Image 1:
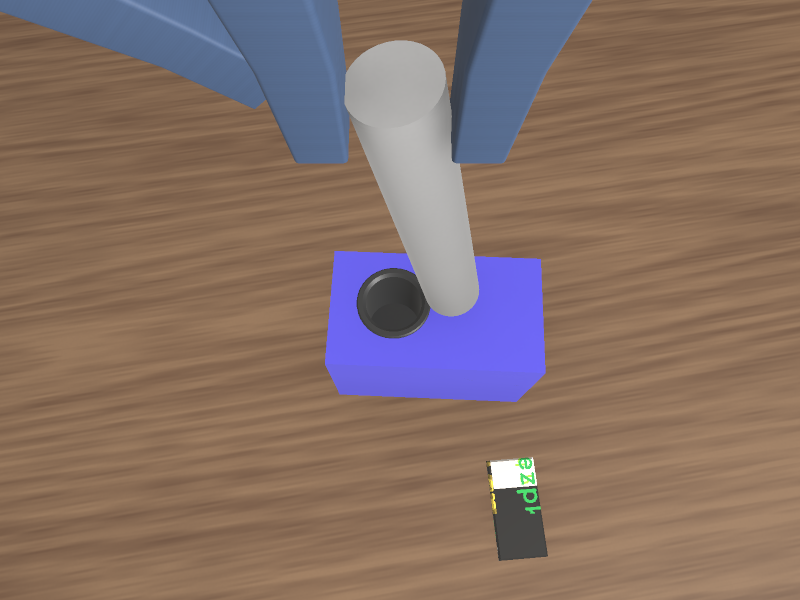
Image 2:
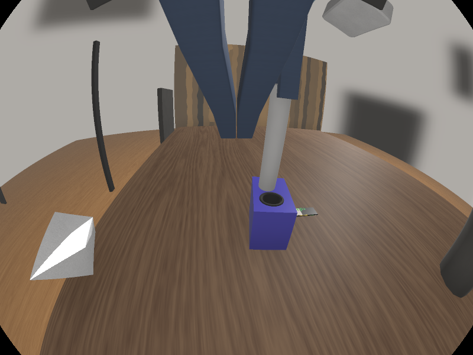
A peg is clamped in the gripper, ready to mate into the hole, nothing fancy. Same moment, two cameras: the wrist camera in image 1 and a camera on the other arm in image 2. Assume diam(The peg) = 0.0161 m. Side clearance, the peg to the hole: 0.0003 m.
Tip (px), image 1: (451, 290)
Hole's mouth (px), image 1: (393, 301)
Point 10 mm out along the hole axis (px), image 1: (393, 289)
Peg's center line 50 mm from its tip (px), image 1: (429, 212)
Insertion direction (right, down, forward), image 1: [0.00, 0.34, 0.94]
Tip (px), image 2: (266, 185)
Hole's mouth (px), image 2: (271, 198)
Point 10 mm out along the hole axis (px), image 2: (273, 188)
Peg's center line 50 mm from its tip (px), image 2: (275, 137)
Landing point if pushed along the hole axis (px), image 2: (266, 188)
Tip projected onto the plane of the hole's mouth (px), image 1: (451, 293)
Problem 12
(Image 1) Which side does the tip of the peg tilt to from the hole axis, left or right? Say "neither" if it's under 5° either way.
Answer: Right
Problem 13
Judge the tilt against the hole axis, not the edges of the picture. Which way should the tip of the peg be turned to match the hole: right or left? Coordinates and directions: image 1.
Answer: Left
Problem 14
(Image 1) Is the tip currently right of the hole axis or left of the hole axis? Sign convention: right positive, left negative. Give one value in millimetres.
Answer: +17
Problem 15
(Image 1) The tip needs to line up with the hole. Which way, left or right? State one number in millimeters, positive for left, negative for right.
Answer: +17
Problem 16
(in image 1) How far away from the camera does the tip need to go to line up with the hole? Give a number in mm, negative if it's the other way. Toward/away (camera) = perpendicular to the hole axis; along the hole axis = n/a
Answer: -4
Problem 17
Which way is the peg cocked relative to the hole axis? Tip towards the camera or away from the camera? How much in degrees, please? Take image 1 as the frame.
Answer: Away, 2°
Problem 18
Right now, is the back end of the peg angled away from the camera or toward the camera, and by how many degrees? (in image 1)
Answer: Toward the camera, 2 degrees
